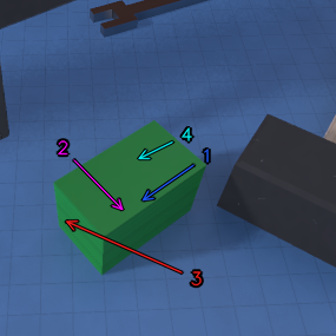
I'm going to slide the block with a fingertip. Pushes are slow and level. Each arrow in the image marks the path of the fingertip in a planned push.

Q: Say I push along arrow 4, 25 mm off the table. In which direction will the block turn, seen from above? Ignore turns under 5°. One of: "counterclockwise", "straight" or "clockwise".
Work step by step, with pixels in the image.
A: The push goes from (172, 142) to (139, 158).
In the image, it goes mostly left.
The center of mass is at (128, 197).
The push's line passes above the center of mass.
Pushing left, above the center of mass, turns it counterclockwise.
Answer: counterclockwise
